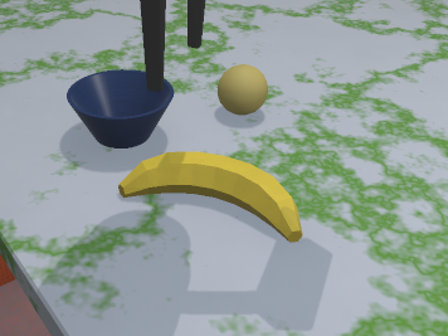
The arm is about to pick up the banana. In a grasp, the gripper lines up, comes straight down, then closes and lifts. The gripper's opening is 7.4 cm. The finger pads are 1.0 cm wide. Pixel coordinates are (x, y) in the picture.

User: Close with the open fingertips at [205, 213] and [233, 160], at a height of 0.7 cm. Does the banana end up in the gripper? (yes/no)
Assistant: yes
